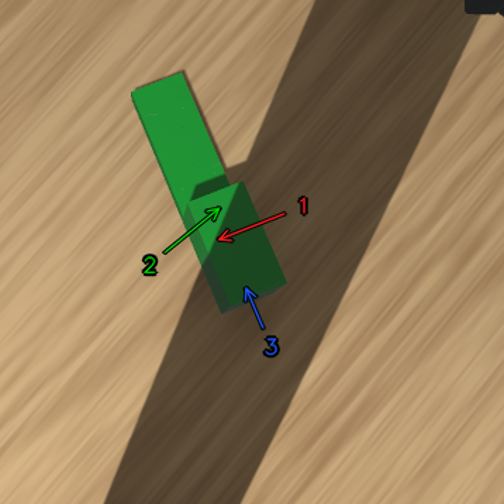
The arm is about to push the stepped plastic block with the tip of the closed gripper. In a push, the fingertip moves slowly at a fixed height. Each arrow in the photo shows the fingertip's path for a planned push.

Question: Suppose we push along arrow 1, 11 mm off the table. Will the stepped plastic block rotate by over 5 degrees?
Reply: Yes.
